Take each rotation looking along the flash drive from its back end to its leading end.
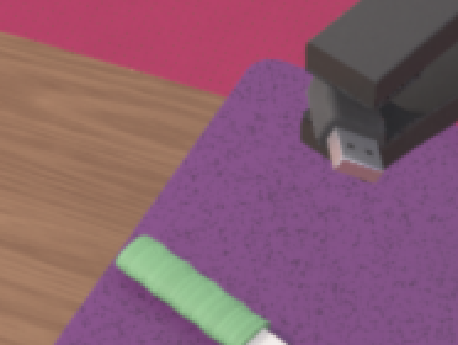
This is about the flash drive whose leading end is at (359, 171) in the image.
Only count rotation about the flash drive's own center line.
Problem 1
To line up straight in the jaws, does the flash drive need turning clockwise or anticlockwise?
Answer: Clockwise
